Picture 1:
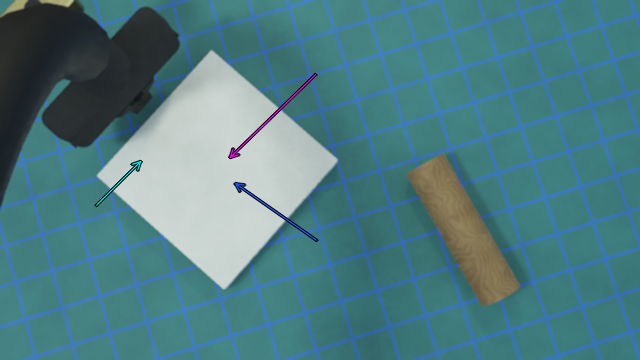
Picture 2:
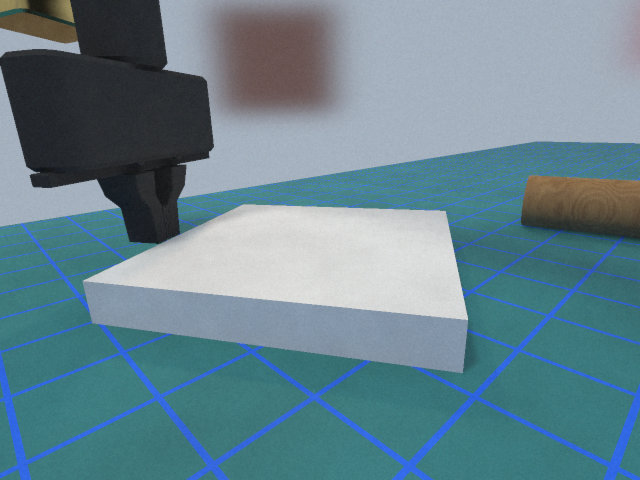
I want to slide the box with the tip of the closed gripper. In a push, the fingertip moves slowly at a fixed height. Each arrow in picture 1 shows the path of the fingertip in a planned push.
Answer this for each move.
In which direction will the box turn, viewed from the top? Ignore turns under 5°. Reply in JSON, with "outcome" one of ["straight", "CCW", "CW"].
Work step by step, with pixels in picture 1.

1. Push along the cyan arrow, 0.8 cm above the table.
Center of mass: (219, 169)
Path: (96, 205) to (140, 161)
Looking along the push, its line passes 5.7 cm left of the center of mass.
Pushing on the left turns it clockwise.
Answer: {"outcome": "CW"}
